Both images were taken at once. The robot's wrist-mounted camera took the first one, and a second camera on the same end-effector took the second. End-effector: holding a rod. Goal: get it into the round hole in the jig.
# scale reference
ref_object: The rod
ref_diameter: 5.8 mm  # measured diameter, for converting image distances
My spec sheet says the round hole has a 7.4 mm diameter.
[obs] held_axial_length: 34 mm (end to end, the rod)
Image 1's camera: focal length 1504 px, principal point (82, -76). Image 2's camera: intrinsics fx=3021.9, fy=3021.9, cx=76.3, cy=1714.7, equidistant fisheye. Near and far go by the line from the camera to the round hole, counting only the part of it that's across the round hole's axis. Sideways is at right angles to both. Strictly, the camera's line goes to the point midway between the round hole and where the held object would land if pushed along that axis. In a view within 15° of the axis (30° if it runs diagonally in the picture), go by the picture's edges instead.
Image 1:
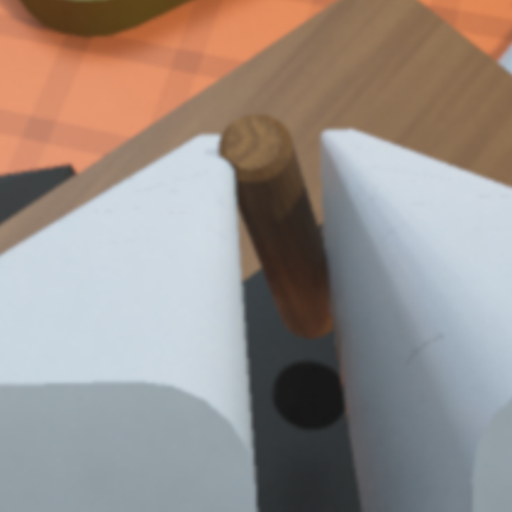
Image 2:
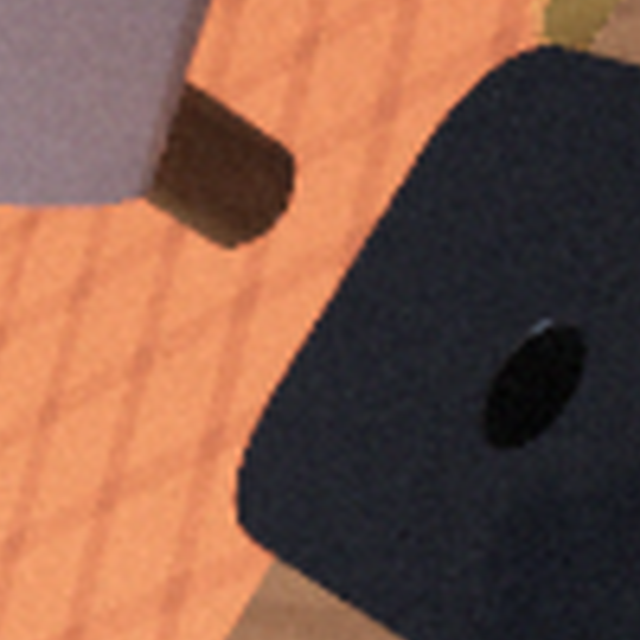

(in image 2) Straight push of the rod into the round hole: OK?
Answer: Not yet. Swing the rod's tail end 11 deg away from the camera, pivoting on its tip. Then push it straight in.
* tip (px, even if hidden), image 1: (311, 311)
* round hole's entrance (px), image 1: (309, 394)
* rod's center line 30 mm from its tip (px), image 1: (261, 167)
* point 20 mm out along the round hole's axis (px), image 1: (311, 293)
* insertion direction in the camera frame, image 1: [0.10, 0.69, 0.72]
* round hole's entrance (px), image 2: (531, 384)
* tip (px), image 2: (259, 201)
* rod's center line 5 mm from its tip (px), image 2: (184, 152)
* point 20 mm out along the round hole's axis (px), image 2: (212, 182)
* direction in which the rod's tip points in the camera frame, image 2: [0.71, 0.14, 0.69]
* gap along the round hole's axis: 17.6 mm
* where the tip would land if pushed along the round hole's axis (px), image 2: (538, 379)
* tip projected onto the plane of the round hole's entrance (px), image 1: (310, 398)
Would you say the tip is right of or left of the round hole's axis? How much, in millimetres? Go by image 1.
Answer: 0.0 mm
